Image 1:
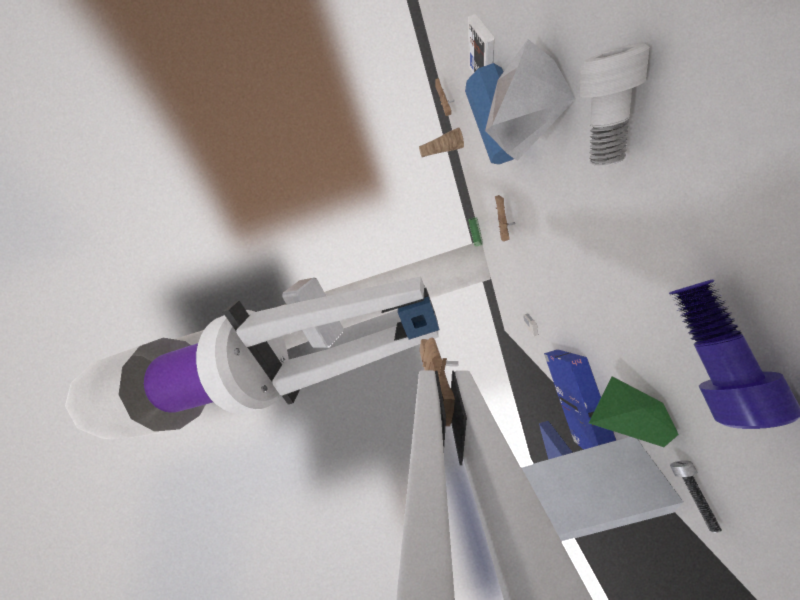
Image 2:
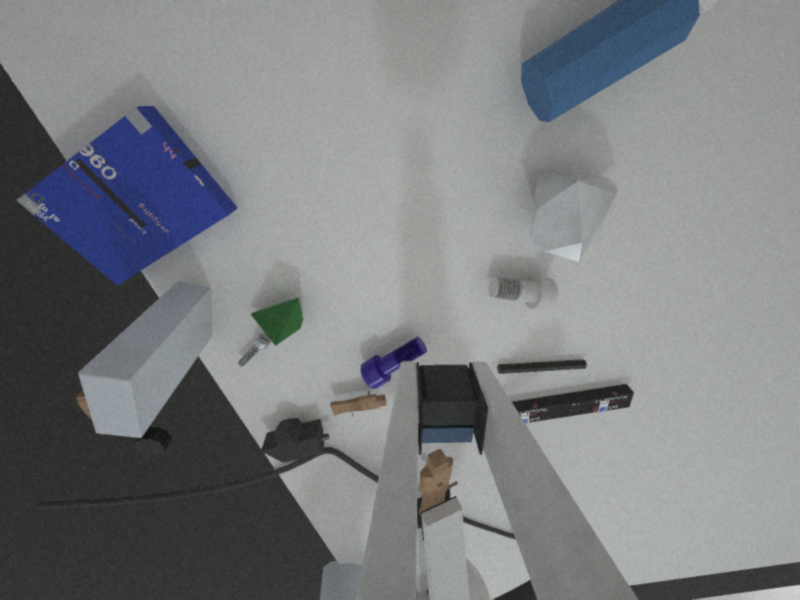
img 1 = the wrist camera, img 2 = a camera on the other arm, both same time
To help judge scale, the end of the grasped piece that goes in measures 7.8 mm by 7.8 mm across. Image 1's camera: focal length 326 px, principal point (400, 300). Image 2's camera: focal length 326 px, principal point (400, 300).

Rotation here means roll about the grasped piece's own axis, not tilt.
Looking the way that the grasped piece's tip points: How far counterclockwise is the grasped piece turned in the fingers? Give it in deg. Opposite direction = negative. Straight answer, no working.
-6
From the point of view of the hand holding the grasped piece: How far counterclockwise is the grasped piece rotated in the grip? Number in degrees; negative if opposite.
-6
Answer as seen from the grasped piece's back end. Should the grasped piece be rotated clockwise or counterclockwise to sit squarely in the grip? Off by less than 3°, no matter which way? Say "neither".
counterclockwise
